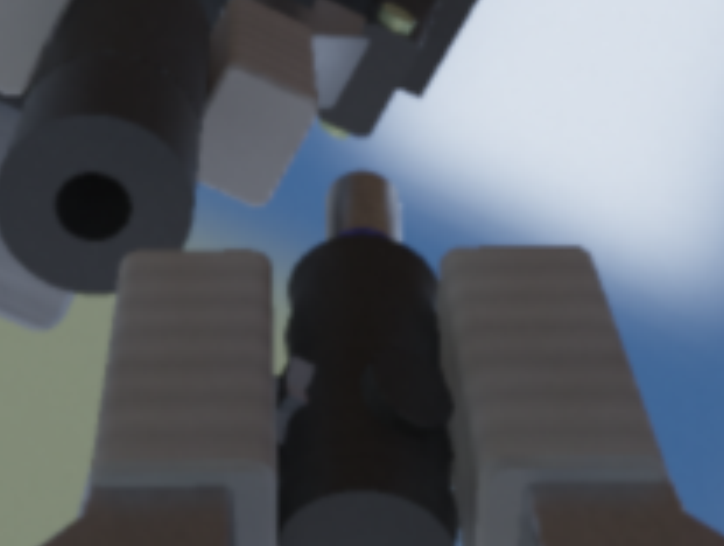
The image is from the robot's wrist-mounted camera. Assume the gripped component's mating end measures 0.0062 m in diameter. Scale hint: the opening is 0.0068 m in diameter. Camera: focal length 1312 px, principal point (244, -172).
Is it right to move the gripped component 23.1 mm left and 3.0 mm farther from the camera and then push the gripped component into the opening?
Not yet. Swing the gripped component's back end 3° right and 9° closer to the camera, pivoting on its tip. Then make that move, and slide it straight in.
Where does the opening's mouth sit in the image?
(93, 206)
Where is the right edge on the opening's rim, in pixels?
(132, 208)
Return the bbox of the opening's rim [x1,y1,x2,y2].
[54, 171, 132, 241]
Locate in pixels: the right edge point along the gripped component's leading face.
(399, 201)
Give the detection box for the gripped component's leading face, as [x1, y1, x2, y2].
[326, 168, 399, 227]
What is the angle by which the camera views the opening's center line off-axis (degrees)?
32
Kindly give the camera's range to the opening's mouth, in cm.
11.9 cm
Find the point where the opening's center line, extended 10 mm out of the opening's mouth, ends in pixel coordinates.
(77, 274)
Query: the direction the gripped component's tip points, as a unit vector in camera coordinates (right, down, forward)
[0.08, -0.39, 0.92]
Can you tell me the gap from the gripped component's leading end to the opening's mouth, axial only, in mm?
1.4
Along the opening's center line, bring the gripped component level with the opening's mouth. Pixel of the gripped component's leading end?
(361, 189)
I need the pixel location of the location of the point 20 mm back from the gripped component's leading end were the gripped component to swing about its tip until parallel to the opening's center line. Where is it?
(383, 348)
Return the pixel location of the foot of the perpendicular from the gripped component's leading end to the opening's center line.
(91, 215)
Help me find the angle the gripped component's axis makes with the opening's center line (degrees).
9
